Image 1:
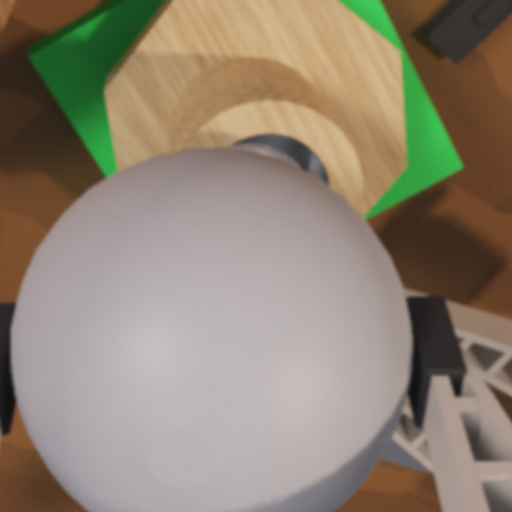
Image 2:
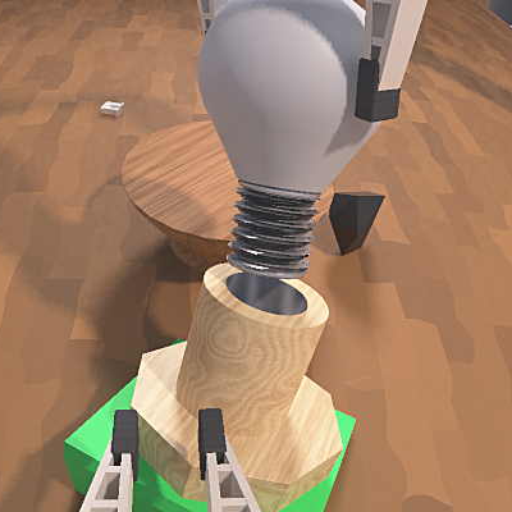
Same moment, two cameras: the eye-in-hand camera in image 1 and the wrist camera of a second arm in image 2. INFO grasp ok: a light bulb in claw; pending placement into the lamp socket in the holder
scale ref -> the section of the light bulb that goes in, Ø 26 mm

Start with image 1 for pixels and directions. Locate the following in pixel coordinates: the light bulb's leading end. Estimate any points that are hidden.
[251, 201]
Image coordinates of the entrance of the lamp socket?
[267, 194]
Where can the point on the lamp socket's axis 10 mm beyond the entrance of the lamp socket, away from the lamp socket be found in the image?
[272, 211]
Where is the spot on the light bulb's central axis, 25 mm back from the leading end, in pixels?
[237, 250]
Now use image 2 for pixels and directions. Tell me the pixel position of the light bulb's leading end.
[267, 267]
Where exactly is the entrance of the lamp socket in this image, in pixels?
[267, 292]
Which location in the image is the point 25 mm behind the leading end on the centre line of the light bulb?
[279, 187]
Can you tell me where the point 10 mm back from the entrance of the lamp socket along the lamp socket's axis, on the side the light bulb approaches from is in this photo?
[276, 263]
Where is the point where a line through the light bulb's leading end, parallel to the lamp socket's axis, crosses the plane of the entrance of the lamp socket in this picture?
[261, 286]
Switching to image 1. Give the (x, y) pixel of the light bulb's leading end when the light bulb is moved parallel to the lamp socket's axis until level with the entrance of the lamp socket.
[248, 190]
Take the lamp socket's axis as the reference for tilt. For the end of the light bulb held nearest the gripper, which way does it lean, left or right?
left
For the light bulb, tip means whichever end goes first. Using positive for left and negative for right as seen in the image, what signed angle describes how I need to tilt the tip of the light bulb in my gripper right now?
10°
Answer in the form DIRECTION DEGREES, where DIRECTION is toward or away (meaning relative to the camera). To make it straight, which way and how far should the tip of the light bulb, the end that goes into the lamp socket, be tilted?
toward 4
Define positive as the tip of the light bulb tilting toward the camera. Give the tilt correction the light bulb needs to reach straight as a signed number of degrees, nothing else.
4
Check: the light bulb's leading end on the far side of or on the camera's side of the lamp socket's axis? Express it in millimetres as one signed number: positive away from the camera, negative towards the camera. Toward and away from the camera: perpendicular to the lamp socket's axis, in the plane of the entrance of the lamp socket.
-1.9
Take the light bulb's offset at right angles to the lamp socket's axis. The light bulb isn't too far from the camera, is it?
No, it isn't.
